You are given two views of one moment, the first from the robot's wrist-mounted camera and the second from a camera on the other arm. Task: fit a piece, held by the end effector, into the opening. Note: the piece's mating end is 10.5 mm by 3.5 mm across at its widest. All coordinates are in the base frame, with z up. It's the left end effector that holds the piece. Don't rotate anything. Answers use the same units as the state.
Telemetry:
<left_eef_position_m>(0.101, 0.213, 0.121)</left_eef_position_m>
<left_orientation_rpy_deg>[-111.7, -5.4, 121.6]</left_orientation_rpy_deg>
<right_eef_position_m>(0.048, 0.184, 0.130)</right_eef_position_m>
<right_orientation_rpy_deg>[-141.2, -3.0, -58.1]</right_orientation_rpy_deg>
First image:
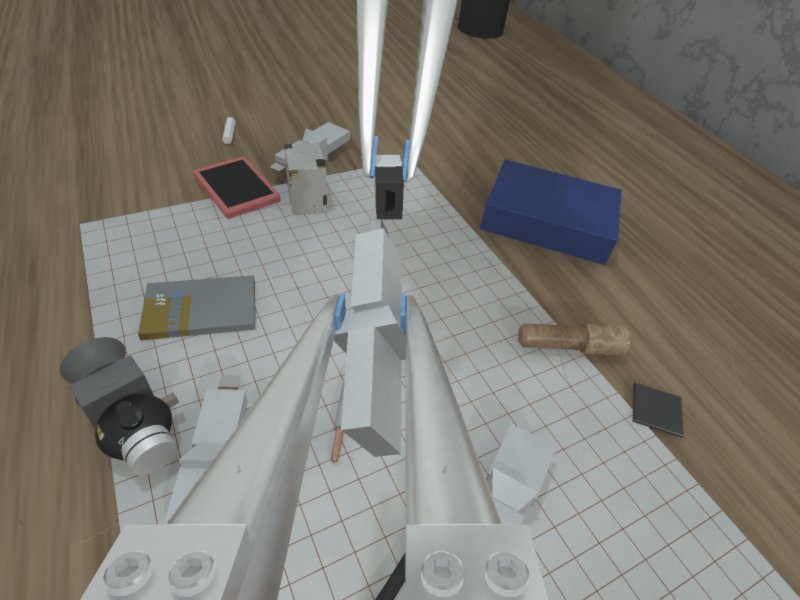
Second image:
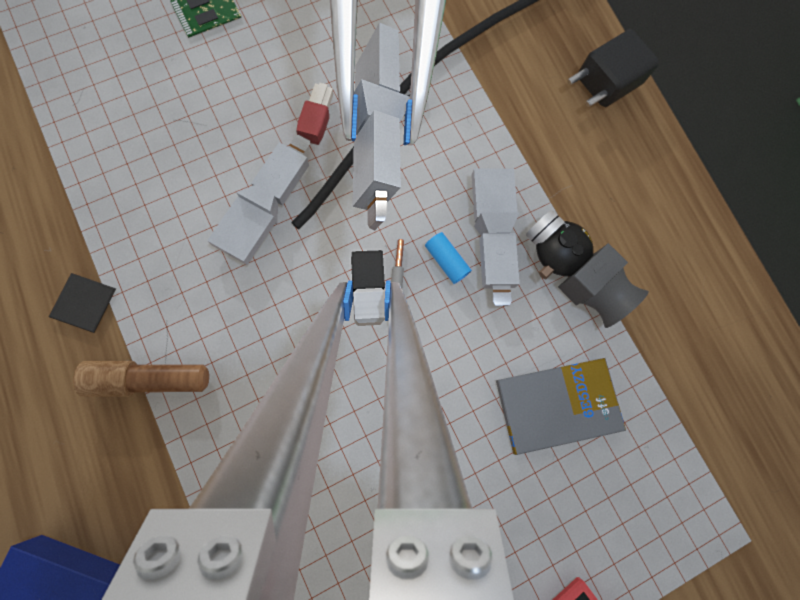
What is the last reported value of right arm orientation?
[-141.2, -3.0, -58.1]
